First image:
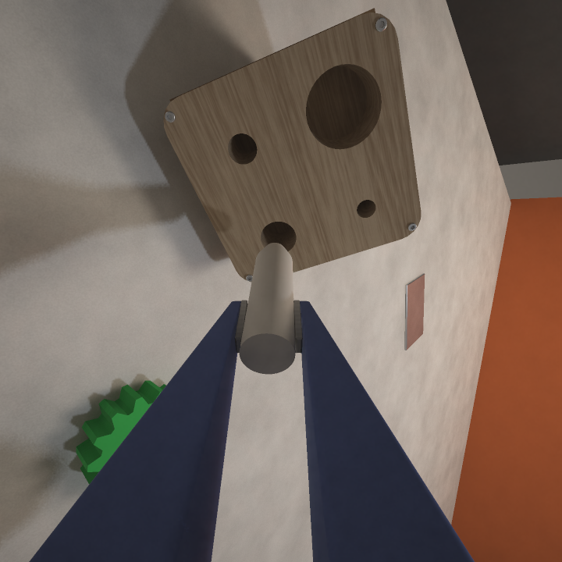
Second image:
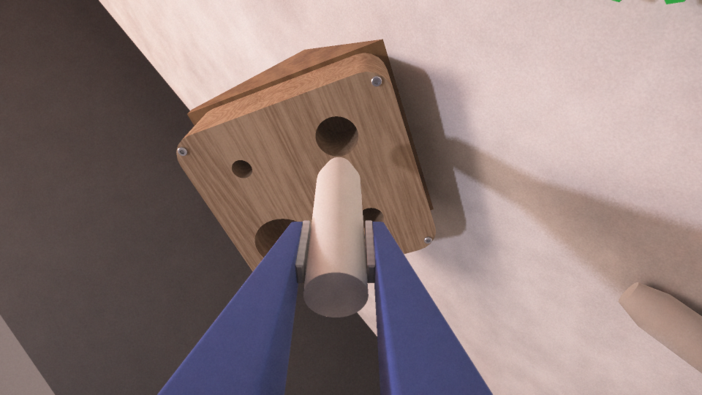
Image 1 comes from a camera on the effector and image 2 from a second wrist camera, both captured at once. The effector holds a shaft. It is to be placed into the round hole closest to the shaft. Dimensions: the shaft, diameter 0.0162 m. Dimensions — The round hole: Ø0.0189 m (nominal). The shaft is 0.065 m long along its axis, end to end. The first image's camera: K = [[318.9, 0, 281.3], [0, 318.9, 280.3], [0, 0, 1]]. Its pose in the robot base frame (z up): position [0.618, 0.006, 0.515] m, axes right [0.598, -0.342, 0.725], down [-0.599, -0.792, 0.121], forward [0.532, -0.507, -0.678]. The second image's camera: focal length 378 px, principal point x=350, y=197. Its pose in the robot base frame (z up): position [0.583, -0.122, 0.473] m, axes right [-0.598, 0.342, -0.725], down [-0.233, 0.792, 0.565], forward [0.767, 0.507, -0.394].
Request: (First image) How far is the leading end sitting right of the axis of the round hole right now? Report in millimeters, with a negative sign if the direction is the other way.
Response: -2
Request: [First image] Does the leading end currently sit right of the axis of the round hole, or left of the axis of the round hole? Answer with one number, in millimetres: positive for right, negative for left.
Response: -2
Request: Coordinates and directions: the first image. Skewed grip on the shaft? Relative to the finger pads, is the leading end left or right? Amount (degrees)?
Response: 1° right
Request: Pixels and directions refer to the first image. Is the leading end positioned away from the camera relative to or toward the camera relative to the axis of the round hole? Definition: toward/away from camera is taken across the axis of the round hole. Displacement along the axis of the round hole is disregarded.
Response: Toward
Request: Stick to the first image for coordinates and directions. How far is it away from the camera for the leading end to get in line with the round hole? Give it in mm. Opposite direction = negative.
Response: 3
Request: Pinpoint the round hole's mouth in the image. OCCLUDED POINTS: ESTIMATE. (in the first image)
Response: x=278, y=238
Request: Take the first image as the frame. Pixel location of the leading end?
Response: x=274, y=252
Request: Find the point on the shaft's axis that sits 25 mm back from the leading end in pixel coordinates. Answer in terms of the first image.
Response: x=272, y=281
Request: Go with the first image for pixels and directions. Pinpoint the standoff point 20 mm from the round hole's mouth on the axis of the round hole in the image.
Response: x=278, y=256
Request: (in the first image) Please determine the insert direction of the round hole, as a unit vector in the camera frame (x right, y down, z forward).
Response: [0.00, -0.54, 0.84]
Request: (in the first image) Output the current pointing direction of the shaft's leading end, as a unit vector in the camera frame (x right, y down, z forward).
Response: [0.01, -0.53, 0.85]
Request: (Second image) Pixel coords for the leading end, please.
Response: x=338, y=168
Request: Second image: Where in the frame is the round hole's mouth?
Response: x=336, y=136
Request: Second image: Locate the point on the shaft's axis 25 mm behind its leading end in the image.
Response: x=338, y=205
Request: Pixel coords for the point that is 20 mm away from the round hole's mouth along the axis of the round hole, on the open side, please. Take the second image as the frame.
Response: x=335, y=157
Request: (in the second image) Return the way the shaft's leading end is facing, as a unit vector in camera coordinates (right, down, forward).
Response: [-0.01, -0.55, 0.84]
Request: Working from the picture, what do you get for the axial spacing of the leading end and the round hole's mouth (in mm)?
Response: 23
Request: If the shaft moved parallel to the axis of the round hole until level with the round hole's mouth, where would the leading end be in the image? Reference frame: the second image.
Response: x=340, y=144
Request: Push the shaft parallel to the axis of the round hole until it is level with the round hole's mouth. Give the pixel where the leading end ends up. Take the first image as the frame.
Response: x=275, y=232
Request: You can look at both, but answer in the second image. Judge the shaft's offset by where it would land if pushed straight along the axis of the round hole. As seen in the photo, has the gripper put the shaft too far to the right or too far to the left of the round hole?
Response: It has put it too far to the right.
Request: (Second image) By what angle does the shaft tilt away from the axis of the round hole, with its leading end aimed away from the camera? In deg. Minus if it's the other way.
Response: -1
